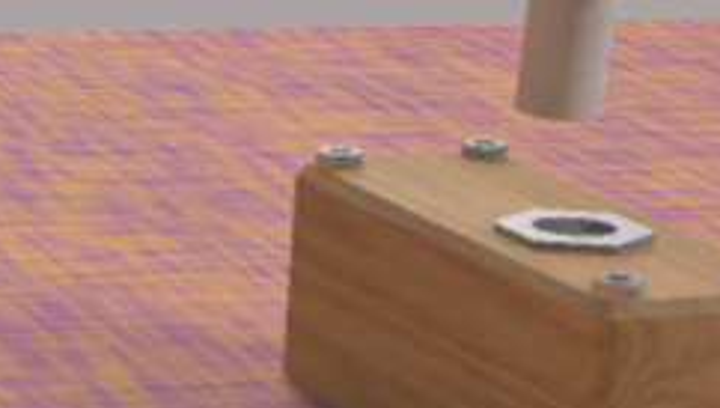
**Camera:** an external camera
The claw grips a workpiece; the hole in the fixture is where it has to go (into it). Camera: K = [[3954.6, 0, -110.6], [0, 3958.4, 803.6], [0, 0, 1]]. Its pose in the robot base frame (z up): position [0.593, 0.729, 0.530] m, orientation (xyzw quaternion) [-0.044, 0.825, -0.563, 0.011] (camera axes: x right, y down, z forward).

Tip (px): (557, 110)
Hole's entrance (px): (574, 226)
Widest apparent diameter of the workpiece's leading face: 87 px
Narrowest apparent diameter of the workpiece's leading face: 21 px
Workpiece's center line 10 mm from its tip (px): (567, 35)
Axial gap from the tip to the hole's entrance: 17 mm
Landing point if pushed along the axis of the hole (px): (545, 237)

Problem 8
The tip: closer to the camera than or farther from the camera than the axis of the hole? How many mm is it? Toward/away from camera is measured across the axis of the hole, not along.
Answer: Closer, 8 mm

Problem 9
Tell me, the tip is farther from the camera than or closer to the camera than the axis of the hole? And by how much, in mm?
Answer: Closer, 8 mm

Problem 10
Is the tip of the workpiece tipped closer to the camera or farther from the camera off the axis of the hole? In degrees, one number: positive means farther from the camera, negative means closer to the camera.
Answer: 3

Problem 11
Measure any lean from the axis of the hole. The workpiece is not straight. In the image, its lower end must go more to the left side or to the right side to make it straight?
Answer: right

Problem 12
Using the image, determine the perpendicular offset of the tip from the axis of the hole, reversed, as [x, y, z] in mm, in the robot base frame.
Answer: [-4.4, -7.1, 0.0]

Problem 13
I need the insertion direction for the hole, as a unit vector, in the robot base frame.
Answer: [0.00, 0.00, -1.00]
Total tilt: 4 deg
